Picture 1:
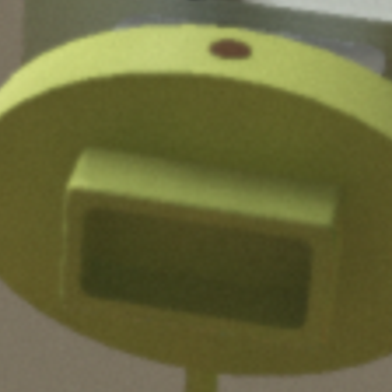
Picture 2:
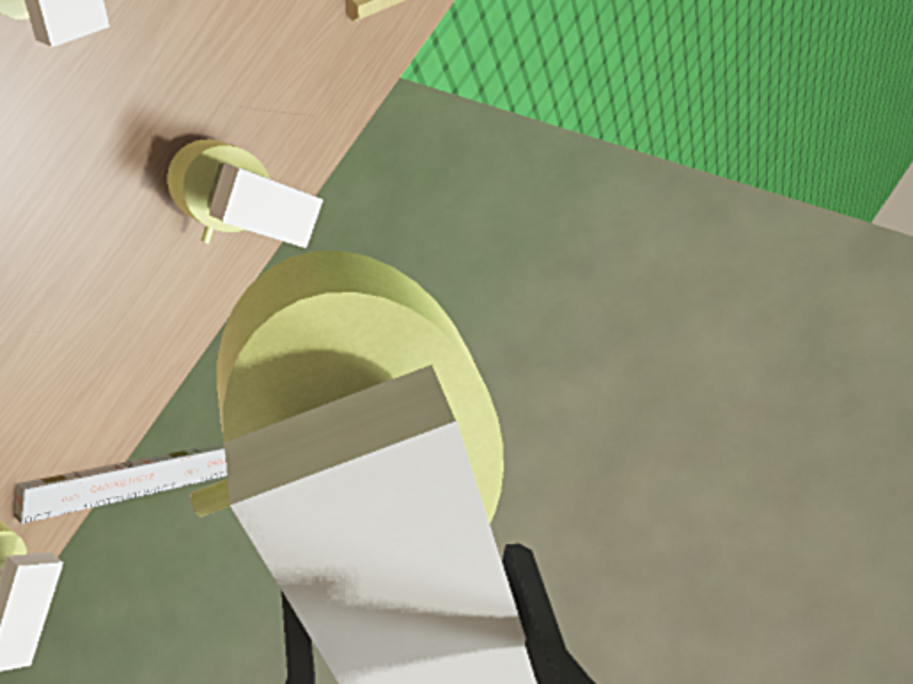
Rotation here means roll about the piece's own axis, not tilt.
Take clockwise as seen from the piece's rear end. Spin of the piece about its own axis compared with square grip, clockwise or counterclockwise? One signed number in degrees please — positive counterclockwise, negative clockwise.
+19.5
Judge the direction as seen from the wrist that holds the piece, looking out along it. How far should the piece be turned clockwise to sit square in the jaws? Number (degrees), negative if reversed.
+19.5
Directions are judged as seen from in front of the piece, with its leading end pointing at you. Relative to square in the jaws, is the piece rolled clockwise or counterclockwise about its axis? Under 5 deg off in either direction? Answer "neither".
Clockwise
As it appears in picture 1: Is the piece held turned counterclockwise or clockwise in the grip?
Clockwise
